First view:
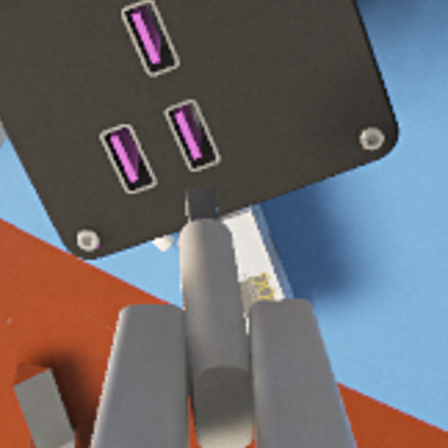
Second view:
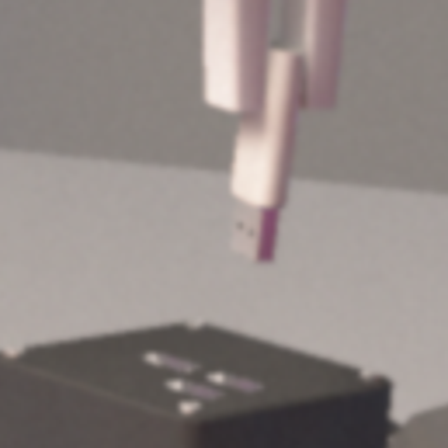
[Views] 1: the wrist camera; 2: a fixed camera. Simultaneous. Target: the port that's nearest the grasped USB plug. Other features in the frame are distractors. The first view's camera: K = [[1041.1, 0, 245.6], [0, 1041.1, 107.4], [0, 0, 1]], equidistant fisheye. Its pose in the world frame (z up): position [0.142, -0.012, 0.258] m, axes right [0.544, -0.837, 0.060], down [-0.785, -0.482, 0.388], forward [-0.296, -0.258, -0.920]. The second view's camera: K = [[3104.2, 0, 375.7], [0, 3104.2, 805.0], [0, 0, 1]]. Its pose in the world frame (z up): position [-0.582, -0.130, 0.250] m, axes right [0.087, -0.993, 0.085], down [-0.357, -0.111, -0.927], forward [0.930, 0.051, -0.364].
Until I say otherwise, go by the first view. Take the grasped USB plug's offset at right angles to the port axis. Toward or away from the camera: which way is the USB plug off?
Away from the camera
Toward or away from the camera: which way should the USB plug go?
Toward the camera
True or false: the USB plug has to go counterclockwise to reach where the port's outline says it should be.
True.
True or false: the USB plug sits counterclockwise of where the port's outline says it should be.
False.
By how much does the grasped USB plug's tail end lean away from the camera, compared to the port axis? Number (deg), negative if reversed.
3
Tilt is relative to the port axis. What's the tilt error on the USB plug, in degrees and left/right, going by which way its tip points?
2° left
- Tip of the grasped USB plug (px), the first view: (201, 220)
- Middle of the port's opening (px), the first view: (192, 136)
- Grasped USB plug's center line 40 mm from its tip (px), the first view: (221, 386)
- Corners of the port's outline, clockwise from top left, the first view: (167, 111), (192, 101), (217, 160), (192, 169)
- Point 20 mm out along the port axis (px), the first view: (194, 186)
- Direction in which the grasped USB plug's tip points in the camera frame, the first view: [-0.10, -0.43, 0.90]
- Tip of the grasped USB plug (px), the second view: (252, 255)
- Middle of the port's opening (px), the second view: (235, 382)
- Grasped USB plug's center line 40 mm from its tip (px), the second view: (275, 67)
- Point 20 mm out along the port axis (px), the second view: (241, 291)
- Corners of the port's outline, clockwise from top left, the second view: (206, 377), (222, 374), (263, 387), (247, 390)
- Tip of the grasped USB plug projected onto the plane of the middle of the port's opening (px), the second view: (242, 384)
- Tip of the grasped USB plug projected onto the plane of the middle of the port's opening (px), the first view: (198, 144)
